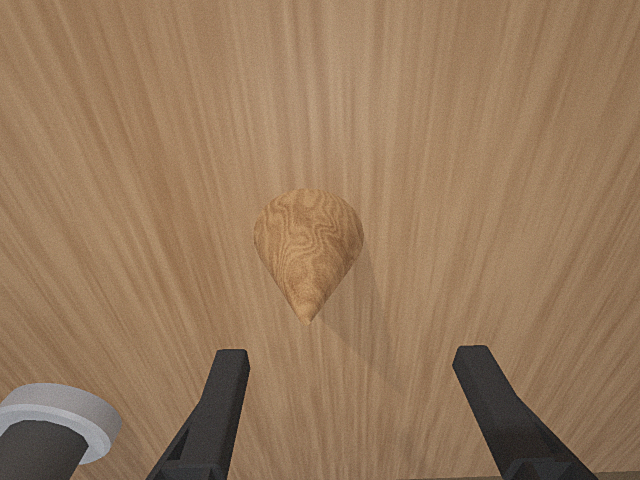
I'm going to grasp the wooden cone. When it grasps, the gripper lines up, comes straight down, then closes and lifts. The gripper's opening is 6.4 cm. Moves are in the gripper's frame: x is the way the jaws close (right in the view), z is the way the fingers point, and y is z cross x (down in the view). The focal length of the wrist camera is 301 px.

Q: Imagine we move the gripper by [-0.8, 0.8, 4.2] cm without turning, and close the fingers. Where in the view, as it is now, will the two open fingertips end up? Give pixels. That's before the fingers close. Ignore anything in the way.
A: [250, 290] and [393, 288]

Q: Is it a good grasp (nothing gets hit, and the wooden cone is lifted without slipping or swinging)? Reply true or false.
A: true
